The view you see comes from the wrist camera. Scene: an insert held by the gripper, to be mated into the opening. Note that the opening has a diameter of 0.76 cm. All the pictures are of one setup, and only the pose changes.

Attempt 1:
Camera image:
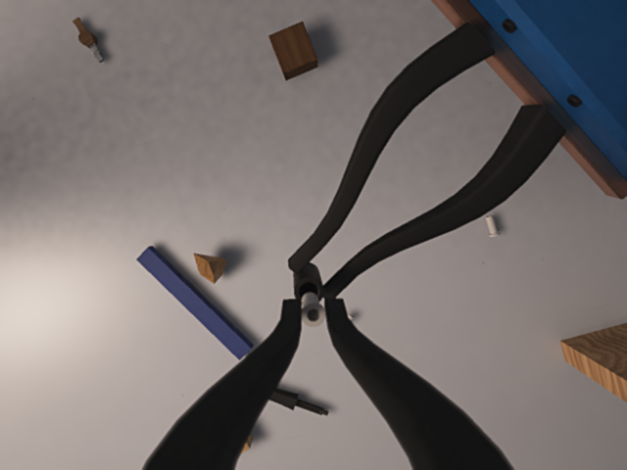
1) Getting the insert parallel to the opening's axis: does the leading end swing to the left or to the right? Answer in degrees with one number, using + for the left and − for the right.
-1
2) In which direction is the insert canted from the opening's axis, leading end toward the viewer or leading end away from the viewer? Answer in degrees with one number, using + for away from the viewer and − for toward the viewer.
3
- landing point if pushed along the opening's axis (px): [309, 295]
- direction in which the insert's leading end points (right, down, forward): [-0.08, -0.14, 0.99]

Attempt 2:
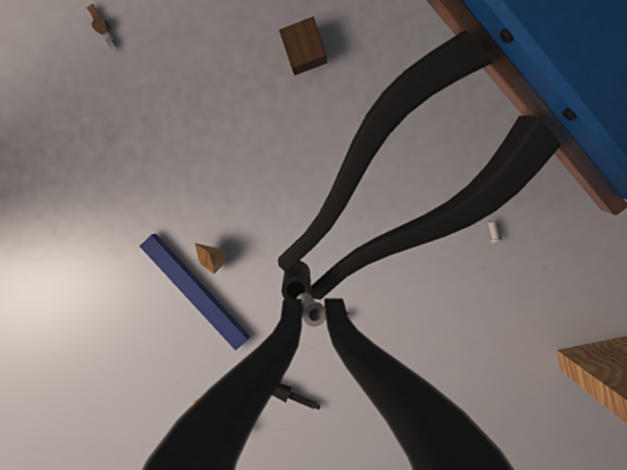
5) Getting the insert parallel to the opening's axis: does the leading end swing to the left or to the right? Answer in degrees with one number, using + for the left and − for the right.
-12
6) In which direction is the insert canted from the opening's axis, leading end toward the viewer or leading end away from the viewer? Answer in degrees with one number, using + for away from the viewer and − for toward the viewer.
5
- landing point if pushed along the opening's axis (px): [304, 293]
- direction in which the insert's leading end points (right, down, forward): [-0.24, -0.13, 0.96]

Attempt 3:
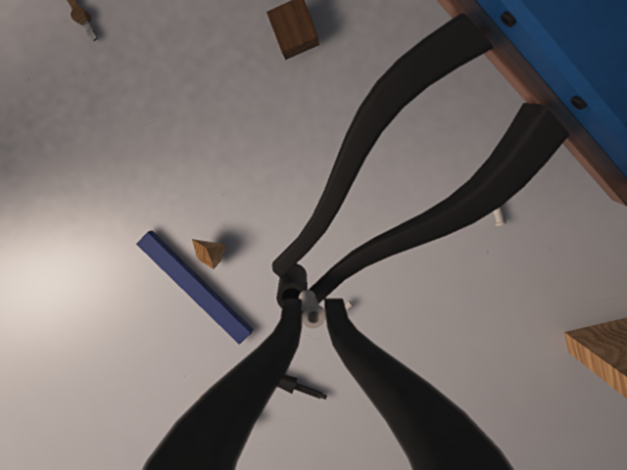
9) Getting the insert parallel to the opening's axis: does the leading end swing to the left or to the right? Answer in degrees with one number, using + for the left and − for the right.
-7
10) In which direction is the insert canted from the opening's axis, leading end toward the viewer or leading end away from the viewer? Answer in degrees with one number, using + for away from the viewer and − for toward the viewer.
1
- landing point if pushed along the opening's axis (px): [307, 296]
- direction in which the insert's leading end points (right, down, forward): [-0.15, -0.25, 0.96]

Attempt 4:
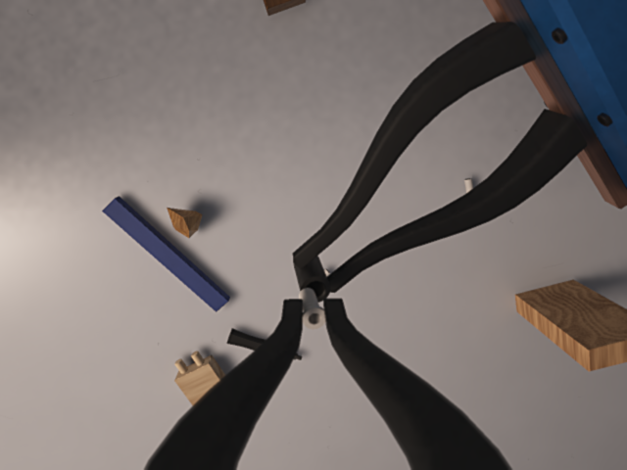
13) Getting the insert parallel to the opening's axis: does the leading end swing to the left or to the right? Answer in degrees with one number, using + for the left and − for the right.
-1
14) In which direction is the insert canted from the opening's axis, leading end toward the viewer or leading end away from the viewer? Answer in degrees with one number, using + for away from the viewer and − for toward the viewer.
3
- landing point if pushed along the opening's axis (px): [305, 290]
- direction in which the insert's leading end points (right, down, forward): [-0.18, -0.34, 0.92]

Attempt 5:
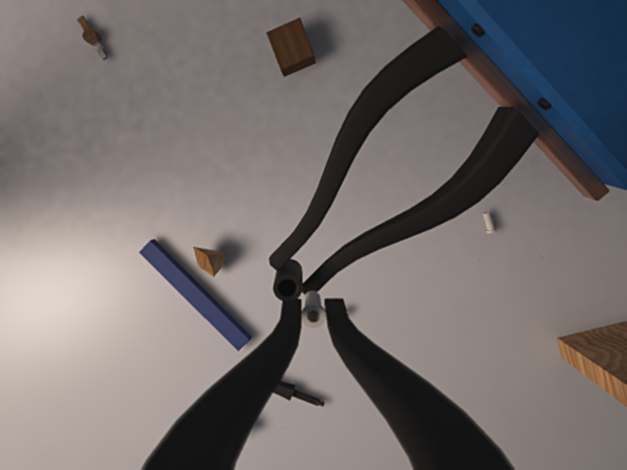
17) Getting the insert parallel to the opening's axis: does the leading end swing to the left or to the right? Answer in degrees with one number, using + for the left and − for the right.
0
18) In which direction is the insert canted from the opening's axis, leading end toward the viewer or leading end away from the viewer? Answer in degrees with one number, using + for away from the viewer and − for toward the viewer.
0
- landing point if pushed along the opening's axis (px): [311, 288]
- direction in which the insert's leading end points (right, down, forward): [-0.03, -0.21, 0.98]

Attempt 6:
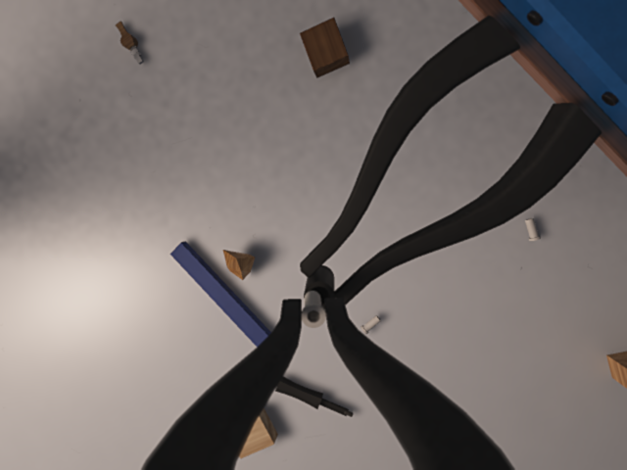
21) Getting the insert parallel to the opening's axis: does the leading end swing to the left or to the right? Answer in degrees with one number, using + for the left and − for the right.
-4
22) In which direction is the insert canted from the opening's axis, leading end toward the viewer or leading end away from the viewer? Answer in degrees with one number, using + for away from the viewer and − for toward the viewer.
0
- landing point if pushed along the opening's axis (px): [312, 296]
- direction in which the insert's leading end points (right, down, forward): [-0.03, -0.21, 0.98]

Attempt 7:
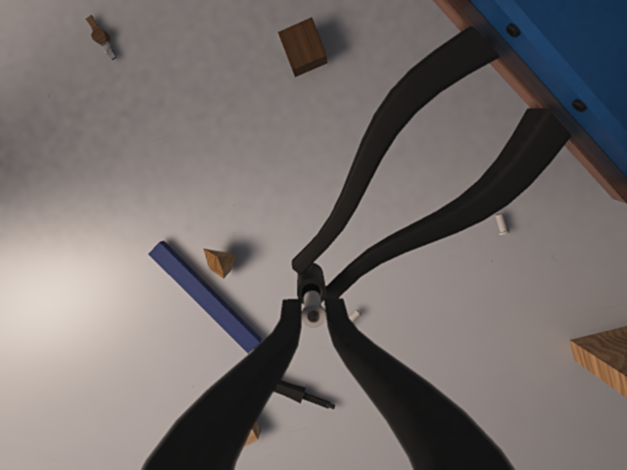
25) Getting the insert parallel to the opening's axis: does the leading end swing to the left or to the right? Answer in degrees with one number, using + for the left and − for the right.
0
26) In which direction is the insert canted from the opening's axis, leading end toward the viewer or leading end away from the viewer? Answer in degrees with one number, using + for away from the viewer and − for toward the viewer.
0
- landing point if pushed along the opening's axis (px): [311, 291]
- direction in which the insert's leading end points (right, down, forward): [-0.03, -0.21, 0.98]
